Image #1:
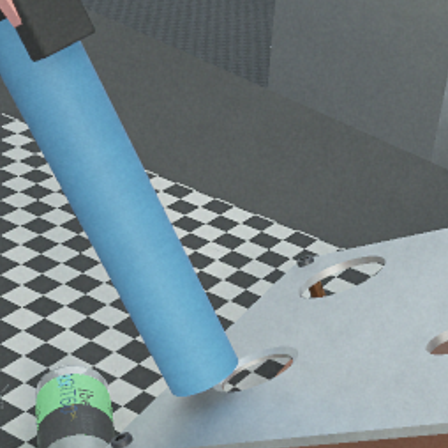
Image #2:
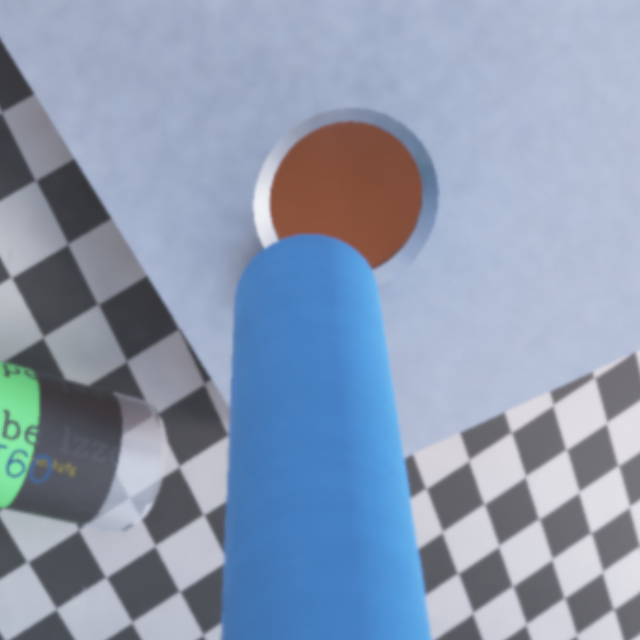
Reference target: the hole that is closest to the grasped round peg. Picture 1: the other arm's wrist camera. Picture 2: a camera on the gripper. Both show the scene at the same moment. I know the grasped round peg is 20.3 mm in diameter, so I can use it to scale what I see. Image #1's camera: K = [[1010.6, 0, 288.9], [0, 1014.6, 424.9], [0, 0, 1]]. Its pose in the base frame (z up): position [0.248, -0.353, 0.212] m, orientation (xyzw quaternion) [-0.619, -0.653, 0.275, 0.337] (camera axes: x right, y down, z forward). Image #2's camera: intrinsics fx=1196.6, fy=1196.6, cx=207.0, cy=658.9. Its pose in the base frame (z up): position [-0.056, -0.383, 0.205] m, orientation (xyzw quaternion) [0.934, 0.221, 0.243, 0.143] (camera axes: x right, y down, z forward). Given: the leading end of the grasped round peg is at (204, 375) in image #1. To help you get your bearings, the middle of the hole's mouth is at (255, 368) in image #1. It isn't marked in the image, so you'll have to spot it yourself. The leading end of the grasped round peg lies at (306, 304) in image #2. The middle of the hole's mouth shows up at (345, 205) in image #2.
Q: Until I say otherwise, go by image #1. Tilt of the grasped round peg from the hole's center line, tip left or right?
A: right
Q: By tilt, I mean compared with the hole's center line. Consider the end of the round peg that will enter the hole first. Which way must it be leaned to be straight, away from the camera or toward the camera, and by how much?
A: Toward the camera, 1.6°
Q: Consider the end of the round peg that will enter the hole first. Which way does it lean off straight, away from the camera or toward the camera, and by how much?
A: Away from the camera, 1.6°
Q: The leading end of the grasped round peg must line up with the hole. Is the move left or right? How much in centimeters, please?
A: right, 1.3 cm
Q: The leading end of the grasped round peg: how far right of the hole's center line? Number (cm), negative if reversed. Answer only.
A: -1.3
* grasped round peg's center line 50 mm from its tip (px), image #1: (118, 208)
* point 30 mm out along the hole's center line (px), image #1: (213, 268)
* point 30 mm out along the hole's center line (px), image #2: (357, 293)
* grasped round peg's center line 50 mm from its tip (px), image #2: (318, 515)
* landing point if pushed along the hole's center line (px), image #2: (305, 292)
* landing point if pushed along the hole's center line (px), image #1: (210, 388)
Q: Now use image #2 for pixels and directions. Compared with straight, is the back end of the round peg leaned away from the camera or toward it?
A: Away from the camera
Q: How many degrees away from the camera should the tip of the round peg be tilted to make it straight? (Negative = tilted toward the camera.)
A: 3.4°
